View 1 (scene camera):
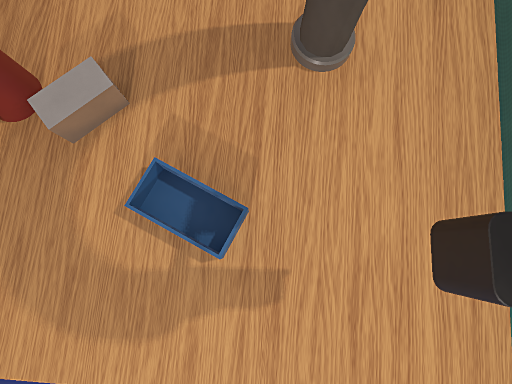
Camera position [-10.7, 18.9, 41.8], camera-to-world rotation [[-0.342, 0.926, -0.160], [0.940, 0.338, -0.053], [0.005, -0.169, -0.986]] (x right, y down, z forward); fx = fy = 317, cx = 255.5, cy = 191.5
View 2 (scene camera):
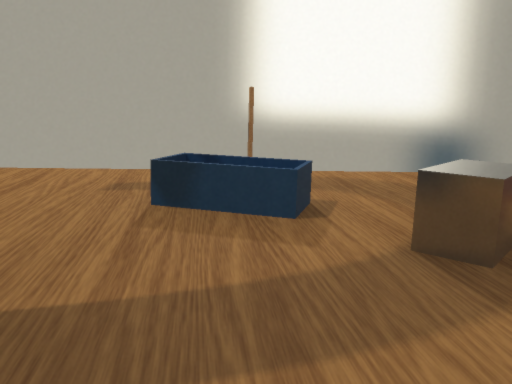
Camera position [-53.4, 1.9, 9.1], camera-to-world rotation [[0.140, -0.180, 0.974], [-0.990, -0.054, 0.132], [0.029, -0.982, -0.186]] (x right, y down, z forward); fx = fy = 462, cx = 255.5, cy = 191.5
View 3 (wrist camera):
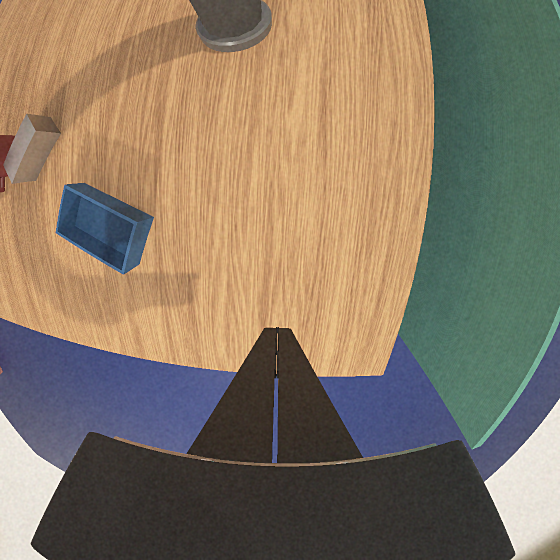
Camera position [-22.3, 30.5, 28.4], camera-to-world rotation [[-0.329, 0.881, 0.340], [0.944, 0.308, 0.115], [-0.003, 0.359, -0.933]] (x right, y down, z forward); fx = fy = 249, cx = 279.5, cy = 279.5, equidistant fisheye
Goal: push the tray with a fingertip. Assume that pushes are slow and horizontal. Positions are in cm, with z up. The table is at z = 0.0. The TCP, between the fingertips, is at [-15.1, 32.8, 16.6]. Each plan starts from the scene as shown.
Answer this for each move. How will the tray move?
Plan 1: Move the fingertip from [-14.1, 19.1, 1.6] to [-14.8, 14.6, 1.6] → It slides, and turns counterclockwise by about 10° (seen from above).
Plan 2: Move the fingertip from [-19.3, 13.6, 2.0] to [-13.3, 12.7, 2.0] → It slides, and turns clockwise by about 15° (seen from above).
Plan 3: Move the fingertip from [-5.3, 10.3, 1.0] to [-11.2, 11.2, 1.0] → It slides, and turns counterclockwise by about 25° (seen from above).
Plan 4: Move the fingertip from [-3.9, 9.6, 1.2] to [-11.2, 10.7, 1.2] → It slides, and turns counterclockwise by about 20° (seen from above).
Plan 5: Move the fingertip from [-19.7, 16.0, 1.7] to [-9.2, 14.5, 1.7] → It slides, and turns clockwise by about 40° (seen from above).
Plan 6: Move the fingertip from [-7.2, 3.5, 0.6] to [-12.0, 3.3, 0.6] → It slides, and turns clockwise by about 20° (seen from above).
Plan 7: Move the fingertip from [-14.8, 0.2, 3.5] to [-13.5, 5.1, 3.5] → It slides along with almost no turn.
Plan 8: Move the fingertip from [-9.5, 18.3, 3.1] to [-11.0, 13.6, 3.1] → It slides along with almost no turn.
